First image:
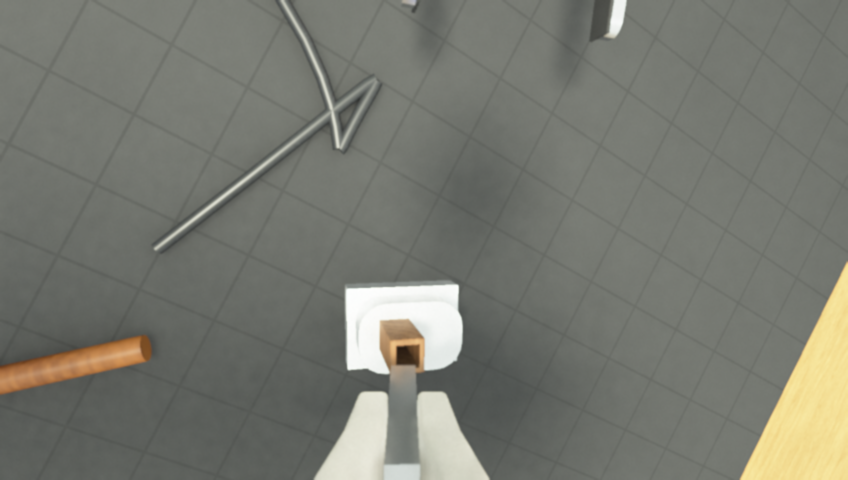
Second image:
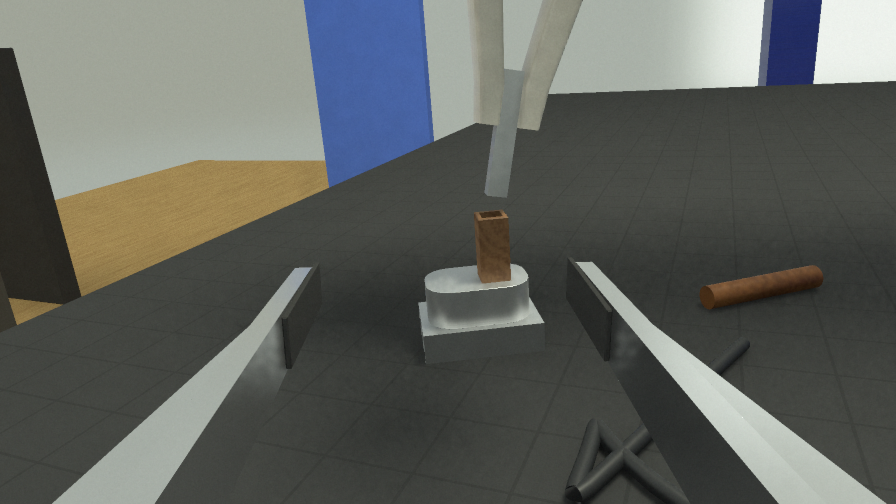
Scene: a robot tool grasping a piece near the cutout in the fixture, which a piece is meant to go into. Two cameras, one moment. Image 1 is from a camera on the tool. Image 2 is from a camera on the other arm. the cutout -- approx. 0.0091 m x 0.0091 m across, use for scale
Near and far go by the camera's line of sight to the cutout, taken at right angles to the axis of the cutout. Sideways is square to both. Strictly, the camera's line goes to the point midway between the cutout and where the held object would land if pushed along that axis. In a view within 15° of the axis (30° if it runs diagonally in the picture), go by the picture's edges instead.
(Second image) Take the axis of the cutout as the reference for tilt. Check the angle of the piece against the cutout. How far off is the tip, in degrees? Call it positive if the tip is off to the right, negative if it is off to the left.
-11°
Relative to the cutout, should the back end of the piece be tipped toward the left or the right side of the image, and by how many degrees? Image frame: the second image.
Toward the left side, 11 degrees
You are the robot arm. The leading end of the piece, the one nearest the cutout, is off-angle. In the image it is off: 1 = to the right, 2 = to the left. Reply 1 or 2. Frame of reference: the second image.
2
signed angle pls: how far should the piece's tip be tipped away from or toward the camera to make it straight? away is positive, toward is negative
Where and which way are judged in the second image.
+6°
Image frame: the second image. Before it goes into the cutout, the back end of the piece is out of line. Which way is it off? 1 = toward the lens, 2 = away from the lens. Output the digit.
2
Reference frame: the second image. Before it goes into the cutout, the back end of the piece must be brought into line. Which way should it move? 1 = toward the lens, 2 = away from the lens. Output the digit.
1
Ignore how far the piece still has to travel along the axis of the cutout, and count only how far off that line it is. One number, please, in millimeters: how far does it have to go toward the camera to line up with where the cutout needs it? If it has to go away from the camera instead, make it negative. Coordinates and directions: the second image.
+5 mm
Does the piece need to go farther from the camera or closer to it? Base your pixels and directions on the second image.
Closer to the camera, by 5 mm.
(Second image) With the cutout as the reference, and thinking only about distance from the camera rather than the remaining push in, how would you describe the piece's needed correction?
Closer to the camera
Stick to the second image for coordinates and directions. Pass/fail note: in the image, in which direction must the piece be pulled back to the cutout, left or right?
Left
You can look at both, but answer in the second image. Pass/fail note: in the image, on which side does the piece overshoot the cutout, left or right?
Right
